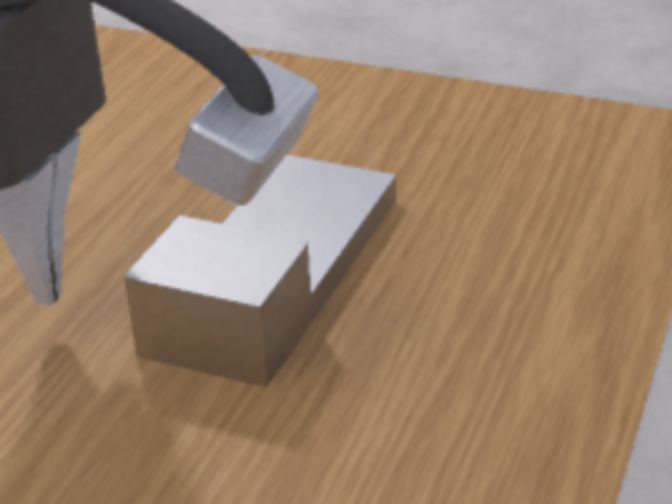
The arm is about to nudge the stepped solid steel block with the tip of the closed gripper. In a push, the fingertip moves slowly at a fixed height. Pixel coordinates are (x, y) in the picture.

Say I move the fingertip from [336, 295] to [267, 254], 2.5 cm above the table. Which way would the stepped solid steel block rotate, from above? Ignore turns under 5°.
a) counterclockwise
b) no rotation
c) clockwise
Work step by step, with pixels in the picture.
In the picture, it goes mostly left.
The center of mass is at [256, 267]. Projected to the push's height, it's at [255, 249].
The push's line passes through the center of mass.
Pushing left, through the center of mass, slides it with almost no turn.
Answer: b
